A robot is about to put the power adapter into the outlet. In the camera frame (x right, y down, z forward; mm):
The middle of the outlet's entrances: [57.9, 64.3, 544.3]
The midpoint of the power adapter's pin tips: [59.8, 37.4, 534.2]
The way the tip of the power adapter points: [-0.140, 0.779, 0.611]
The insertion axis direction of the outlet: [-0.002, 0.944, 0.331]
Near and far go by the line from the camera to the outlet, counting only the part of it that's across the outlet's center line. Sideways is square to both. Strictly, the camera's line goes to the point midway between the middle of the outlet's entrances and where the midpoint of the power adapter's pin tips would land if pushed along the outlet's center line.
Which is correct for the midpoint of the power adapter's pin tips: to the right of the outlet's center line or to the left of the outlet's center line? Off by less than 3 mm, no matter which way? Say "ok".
ok

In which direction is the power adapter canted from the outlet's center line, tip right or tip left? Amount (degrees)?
10° left

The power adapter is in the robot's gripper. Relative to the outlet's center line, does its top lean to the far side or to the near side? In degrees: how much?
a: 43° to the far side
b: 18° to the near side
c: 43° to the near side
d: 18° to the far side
b
